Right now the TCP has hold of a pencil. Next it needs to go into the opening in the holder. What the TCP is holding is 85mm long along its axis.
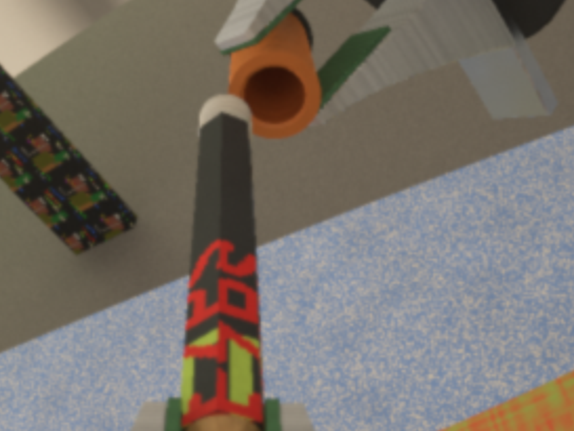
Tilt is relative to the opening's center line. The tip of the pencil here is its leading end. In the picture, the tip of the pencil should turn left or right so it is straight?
right
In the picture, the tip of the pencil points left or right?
left
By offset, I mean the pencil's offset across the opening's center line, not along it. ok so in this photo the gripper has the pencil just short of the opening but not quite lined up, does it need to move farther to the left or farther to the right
farther to the right
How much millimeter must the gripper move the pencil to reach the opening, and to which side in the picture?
9 mm to the right
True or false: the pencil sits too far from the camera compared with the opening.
True
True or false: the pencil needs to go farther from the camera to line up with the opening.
False
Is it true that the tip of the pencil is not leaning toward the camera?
No
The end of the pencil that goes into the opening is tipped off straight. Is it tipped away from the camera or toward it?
toward
